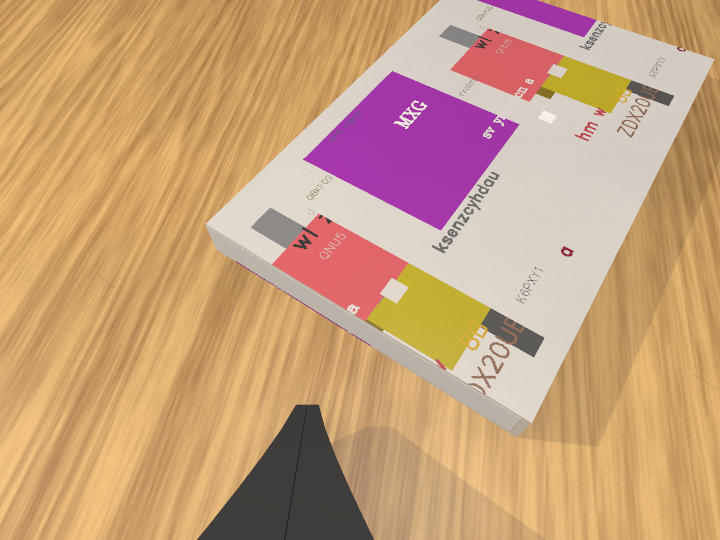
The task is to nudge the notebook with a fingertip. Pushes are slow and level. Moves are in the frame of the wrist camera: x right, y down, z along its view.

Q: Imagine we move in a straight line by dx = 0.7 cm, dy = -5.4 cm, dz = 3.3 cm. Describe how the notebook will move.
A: It slides, and turns clockwise by about 15° (seen from above).

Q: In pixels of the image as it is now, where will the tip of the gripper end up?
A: [346, 195]

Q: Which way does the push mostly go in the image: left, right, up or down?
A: up
